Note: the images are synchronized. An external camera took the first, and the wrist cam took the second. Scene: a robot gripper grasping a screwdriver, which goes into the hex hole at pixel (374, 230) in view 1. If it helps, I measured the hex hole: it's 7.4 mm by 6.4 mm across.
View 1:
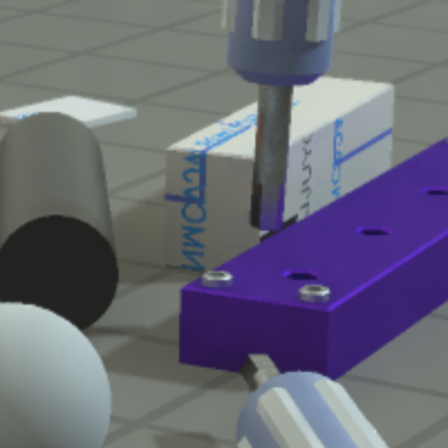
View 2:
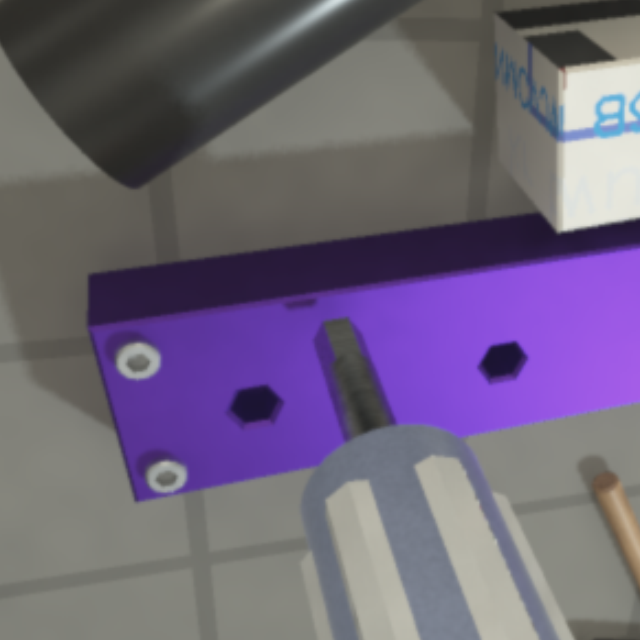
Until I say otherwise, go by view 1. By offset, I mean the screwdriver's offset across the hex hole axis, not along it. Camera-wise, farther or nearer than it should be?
Nearer
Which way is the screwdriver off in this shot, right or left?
It's off to the left.
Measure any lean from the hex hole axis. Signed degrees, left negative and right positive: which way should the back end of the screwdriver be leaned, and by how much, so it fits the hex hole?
-2°
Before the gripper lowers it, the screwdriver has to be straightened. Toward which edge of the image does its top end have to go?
Left
